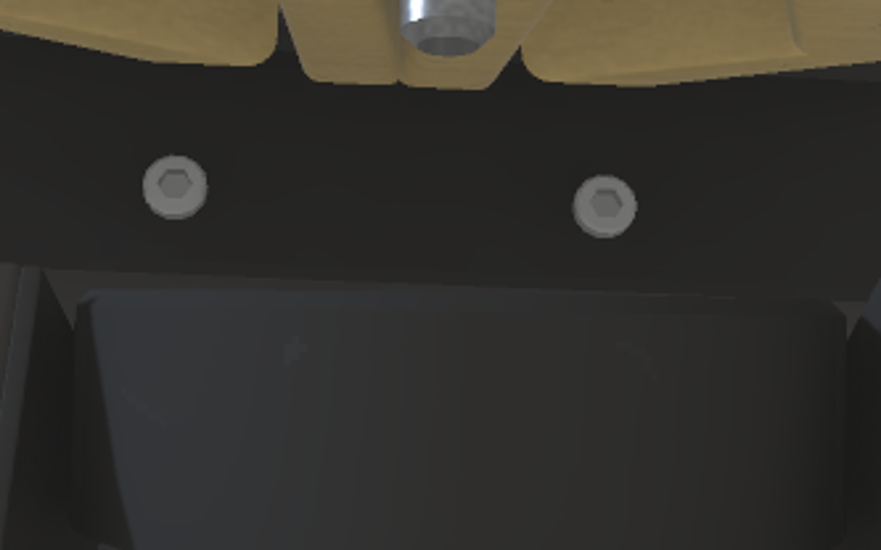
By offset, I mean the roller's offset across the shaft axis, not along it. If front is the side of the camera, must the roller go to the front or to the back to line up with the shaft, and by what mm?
To the front, 3 mm.
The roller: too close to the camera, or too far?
Too far
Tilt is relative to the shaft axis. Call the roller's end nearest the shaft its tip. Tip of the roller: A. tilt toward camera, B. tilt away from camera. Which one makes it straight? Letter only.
B
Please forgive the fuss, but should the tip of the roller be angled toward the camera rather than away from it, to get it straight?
No
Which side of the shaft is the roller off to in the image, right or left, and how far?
Right, 1 mm
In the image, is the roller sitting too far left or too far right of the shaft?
Right
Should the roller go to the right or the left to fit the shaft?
It should go to the left.
